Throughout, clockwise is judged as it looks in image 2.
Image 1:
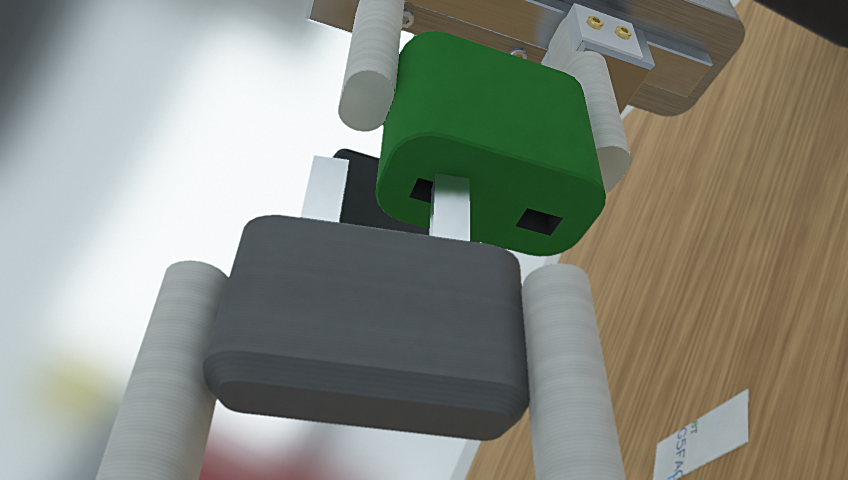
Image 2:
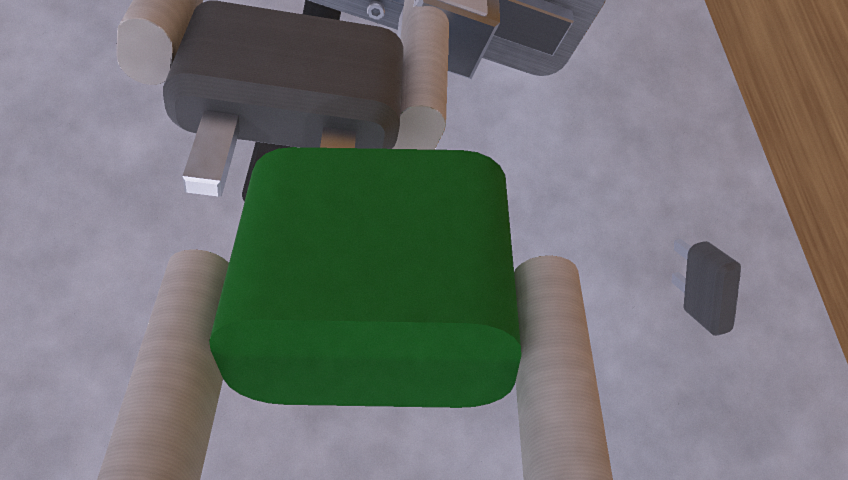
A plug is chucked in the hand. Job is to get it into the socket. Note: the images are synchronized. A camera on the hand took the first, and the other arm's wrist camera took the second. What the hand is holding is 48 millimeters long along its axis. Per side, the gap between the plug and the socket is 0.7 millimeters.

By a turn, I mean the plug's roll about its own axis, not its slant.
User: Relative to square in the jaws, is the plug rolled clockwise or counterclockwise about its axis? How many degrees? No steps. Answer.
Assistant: counterclockwise, 10°

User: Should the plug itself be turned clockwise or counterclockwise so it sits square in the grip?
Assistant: clockwise
